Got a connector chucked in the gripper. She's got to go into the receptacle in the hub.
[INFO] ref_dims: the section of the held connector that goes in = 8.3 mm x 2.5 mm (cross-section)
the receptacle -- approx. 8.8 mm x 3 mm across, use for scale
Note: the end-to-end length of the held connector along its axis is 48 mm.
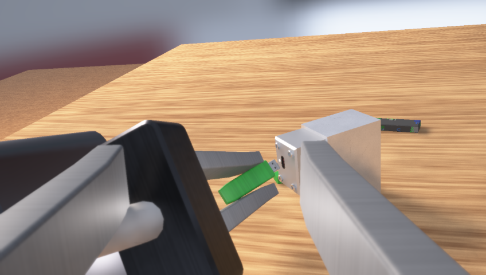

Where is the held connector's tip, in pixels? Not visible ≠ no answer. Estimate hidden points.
(277, 163)
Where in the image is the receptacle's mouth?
(282, 162)
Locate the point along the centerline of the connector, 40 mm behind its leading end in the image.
(232, 191)
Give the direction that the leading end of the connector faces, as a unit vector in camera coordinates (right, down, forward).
[0.82, -0.47, 0.33]
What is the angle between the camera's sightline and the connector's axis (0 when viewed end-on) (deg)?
69°
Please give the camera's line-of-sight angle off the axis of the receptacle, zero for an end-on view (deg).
65°
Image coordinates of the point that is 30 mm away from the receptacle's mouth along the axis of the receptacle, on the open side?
(247, 174)
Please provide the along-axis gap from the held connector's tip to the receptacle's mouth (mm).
5 mm
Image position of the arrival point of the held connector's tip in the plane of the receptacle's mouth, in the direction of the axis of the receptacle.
(282, 162)
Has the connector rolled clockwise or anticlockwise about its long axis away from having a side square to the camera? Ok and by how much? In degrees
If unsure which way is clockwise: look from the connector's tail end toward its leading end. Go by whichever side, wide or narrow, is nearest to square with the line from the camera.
Hard to tell from this view: somewhere between 17° clockwise and 24° anticlockwise. A closer look or another angle would help.
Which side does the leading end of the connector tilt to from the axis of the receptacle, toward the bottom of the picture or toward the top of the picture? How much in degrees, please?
up, 12°
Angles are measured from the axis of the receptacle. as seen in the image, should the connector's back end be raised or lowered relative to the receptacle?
it should be raised.
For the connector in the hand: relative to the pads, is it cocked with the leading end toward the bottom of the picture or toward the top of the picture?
up
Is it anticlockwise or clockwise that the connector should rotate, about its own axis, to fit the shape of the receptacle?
clockwise
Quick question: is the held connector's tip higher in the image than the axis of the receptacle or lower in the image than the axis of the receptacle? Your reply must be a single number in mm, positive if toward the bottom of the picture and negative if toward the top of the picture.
0
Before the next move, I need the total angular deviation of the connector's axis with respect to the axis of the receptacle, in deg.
13°
